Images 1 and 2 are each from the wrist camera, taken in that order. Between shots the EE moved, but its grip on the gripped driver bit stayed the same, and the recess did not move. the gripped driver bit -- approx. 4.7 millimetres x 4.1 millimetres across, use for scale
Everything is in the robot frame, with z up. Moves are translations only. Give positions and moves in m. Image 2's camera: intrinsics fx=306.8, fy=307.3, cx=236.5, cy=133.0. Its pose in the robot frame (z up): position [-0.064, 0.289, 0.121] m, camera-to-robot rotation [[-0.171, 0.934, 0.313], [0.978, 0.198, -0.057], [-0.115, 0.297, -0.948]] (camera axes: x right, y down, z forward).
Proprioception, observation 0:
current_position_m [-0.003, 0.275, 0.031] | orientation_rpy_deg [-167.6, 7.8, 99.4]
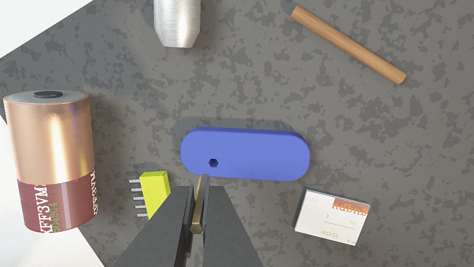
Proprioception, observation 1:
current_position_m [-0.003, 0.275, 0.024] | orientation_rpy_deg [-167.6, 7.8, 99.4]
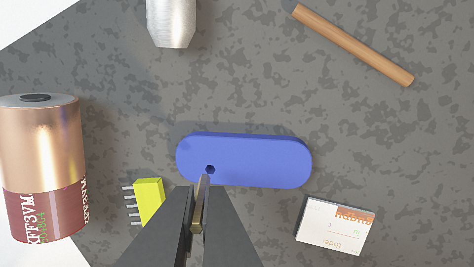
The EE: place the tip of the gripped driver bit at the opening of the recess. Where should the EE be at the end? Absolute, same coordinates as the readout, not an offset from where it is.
[-0.002, 0.275, 0.012]

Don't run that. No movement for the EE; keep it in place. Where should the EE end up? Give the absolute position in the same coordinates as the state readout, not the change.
[-0.003, 0.275, 0.024]
